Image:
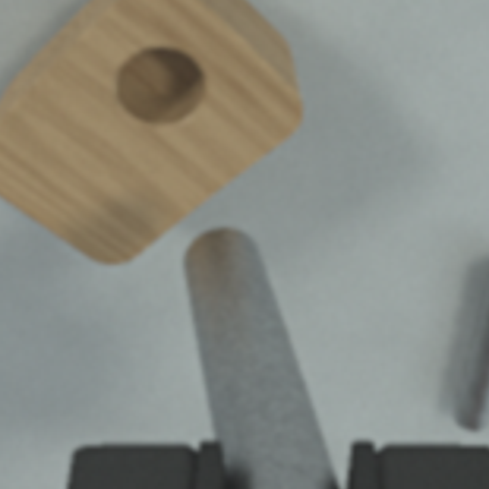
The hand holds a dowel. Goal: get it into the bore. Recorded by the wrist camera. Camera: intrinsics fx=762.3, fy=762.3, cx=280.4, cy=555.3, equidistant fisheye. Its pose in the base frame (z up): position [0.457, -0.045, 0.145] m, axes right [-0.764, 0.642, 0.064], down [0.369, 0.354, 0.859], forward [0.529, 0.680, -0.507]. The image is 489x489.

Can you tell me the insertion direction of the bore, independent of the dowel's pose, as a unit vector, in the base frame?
[0.00, 0.00, -1.00]
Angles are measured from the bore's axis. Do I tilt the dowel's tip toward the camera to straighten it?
Yes.
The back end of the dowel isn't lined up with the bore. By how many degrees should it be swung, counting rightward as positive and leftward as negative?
-6.0°
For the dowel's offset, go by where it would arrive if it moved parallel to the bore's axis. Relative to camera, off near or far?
Far
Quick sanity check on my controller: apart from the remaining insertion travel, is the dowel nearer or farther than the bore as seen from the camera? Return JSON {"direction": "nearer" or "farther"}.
{"direction": "farther"}
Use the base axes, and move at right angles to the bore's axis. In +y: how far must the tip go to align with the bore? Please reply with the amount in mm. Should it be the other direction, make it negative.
-17
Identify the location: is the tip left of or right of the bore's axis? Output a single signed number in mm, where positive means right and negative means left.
+11
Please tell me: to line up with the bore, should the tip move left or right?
Left
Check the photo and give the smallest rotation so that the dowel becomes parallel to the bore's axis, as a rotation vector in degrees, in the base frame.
[-1, 10, 0]
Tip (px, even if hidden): (220, 256)
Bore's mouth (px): (160, 88)
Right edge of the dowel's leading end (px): (248, 256)
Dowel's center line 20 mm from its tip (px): (240, 332)
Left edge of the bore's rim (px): (115, 88)
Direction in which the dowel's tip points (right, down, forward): [-0.18, -0.77, 0.61]
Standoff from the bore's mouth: 28 mm
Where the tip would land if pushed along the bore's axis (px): (219, 162)
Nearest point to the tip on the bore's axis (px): (148, 172)
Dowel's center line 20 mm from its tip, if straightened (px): (222, 351)
